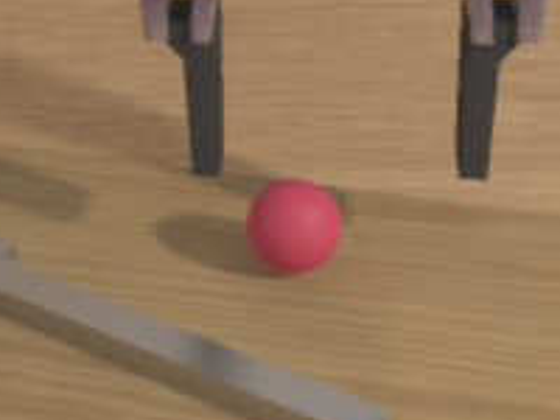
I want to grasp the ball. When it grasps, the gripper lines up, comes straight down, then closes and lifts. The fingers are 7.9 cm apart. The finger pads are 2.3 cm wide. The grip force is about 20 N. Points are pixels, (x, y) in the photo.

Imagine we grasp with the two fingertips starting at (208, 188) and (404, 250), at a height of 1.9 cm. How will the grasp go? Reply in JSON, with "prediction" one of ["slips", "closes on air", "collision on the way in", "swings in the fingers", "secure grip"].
{"prediction": "secure grip"}
